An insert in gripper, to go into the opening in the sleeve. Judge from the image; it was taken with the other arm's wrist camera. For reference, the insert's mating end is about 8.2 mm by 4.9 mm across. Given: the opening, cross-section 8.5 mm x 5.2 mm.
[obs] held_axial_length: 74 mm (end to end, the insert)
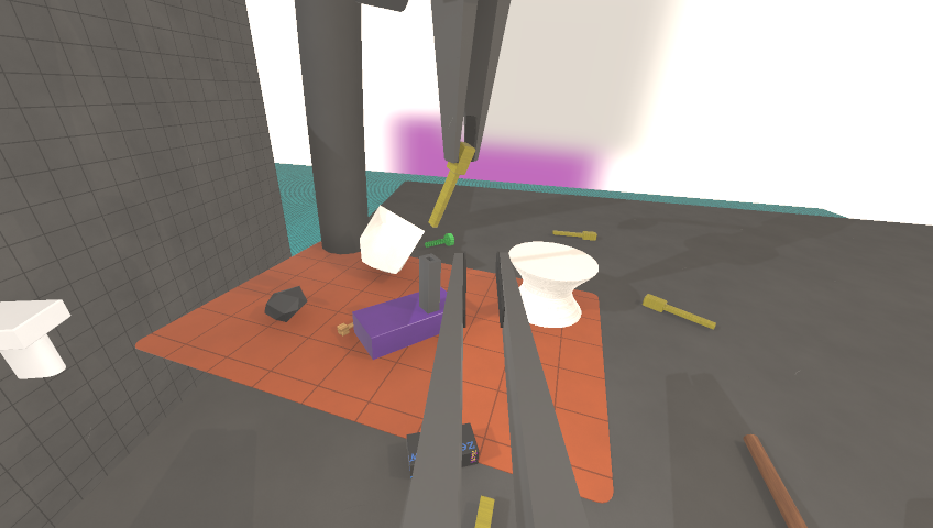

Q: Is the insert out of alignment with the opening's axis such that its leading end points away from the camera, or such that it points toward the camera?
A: away

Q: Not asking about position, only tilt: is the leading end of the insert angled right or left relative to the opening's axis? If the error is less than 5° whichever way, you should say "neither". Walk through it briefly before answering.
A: Leading end at [432, 225]
50 mm back along its center line: [454, 172]
If it were straight, that would be at [433, 166]
The difference has a component of 20.8 px right
At about 1.25 px/mm, that's 20.8 / 1.25 = 16.6 mm
Its tail end leans asin(16.6 / 50) = 19° that way, so its leading end points left
Answer: left

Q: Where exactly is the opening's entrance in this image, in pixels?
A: [430, 258]

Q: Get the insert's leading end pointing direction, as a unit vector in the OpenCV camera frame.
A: [-0.40, 0.78, 0.47]

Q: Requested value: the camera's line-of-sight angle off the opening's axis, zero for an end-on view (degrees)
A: 64°

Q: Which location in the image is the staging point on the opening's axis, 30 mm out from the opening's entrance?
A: [430, 227]

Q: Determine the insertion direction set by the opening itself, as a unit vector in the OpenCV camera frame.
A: [-0.07, 0.89, 0.45]

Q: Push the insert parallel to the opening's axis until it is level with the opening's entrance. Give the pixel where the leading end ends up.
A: [431, 258]
